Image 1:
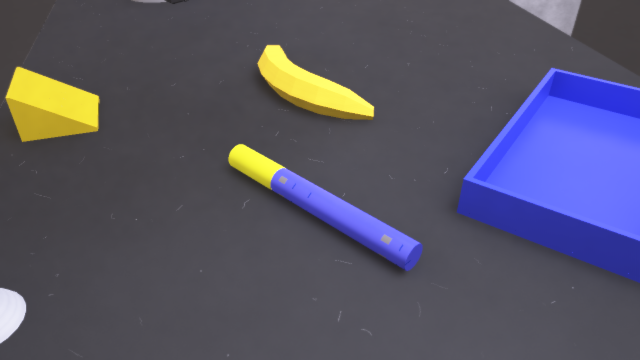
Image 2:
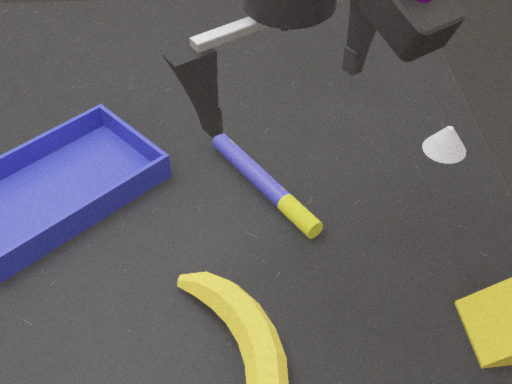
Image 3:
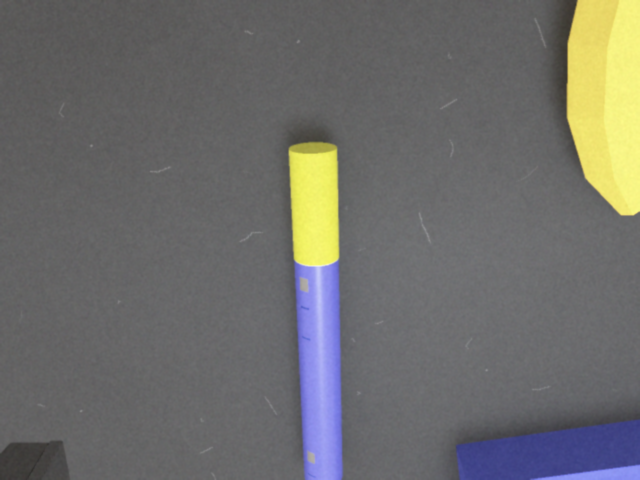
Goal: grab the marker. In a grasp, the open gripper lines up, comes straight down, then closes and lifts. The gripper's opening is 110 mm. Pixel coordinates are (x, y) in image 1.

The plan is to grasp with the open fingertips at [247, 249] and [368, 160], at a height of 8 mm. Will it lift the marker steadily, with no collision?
Yes.
